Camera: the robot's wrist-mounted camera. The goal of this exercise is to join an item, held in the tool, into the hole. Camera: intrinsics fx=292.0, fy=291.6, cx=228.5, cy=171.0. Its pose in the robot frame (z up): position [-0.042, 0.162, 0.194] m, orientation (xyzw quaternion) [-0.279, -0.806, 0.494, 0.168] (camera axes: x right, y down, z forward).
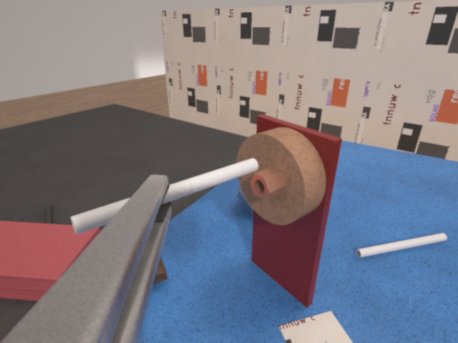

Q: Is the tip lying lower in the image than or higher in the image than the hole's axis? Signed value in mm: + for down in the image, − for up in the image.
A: -13
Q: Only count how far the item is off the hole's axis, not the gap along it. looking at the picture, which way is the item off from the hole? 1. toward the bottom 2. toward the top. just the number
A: 2
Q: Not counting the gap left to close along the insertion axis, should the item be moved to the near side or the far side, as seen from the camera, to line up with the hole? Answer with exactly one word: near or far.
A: far
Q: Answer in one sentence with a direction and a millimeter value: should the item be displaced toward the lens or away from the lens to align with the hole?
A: It should be displaced 5 mm away from the lens.
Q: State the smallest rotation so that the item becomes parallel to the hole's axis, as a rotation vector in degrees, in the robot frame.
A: [0, 1, 0]
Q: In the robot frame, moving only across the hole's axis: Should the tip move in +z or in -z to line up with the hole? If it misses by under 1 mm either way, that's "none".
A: -z
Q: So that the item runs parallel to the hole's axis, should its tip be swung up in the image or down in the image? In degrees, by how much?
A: up, 1°
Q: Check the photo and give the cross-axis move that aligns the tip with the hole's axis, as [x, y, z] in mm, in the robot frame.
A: [0.0, 4.2, -13.4]
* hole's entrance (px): [259, 186]
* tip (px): [253, 164]
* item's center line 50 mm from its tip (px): [176, 190]
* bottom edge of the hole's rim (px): [262, 193]
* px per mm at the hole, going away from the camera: 1.0
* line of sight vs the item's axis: 52°
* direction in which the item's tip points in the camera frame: [0.79, -0.27, 0.55]
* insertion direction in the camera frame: [0.79, -0.28, 0.55]
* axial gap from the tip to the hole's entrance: 1 mm
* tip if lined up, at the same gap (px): [257, 187]
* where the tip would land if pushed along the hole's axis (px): [255, 164]
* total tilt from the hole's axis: 1°
